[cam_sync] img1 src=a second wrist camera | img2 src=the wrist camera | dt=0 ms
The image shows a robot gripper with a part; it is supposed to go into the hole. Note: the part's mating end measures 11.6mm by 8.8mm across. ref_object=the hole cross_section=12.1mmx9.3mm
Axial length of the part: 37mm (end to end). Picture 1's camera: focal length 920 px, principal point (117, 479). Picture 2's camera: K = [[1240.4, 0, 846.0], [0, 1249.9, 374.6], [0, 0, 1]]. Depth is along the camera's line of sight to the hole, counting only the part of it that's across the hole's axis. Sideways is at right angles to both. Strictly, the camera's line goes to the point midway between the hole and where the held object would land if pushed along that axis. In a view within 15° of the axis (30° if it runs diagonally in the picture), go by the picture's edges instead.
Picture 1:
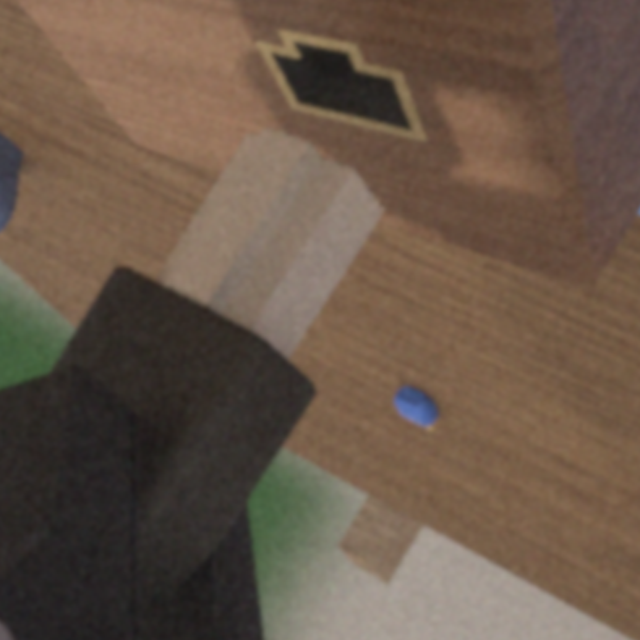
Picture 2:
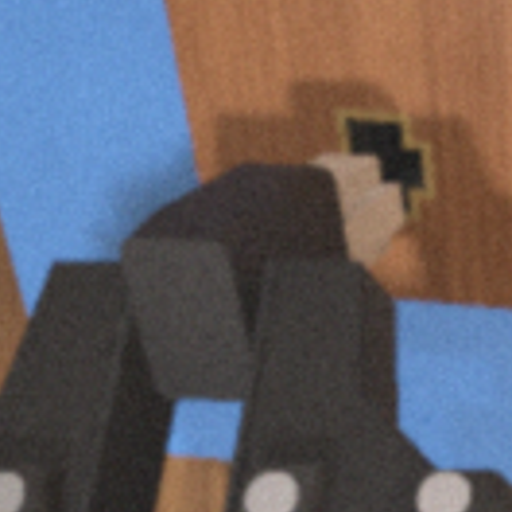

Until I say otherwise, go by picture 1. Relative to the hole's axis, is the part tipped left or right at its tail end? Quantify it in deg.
Left, 2°

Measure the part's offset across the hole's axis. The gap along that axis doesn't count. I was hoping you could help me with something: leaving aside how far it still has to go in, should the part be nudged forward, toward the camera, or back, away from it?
back

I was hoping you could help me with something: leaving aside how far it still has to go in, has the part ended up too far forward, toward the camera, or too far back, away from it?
forward

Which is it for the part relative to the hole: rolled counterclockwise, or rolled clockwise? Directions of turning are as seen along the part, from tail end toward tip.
Counterclockwise

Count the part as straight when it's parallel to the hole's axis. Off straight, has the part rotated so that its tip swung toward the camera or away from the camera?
Toward the camera

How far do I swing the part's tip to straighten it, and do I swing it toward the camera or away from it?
4°, away from the camera
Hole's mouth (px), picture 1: (341, 91)
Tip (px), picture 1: (315, 169)
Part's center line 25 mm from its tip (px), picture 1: (153, 423)
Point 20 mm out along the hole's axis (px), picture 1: (218, 294)
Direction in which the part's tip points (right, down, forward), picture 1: [0.54, -0.84, -0.09]
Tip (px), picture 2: (358, 201)
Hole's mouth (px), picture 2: (379, 166)
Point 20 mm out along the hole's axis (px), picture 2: (313, 229)
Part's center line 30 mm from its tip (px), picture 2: (228, 295)
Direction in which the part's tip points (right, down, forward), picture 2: [0.08, -0.44, 0.90]
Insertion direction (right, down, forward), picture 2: [0.04, -0.50, 0.87]
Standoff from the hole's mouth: 7 mm
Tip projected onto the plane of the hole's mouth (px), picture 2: (380, 180)
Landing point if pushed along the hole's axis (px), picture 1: (360, 96)
